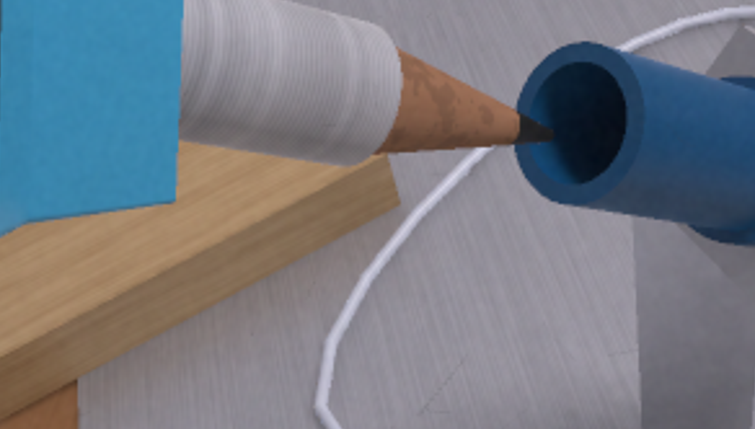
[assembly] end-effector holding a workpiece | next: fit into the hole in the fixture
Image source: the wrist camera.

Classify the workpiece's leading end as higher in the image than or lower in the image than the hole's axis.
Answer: lower

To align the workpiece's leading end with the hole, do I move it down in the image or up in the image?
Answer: up
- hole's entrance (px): (575, 122)
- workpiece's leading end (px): (549, 135)
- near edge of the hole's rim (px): (625, 133)
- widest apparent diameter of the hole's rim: 124 px
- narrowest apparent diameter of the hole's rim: 98 px
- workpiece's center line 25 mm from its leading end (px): (405, 105)
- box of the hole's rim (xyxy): [527, 61, 626, 184]
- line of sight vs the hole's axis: 40°
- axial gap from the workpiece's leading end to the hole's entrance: 7.2 mm
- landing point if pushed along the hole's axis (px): (585, 143)
